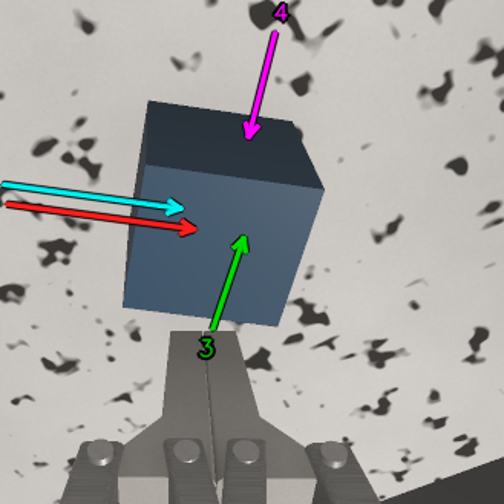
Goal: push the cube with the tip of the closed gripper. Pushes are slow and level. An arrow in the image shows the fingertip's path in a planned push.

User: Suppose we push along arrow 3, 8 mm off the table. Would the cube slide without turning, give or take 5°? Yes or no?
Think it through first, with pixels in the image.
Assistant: The push goes from (212, 328) to (243, 237).
In the image, it goes mostly up.
The center of mass is at (211, 210). Projected to the push's height, it's at (208, 194).
The push's line passes right of the center of mass.
Pushing up, right of the center of mass, turns it counterclockwise.
Answer: No
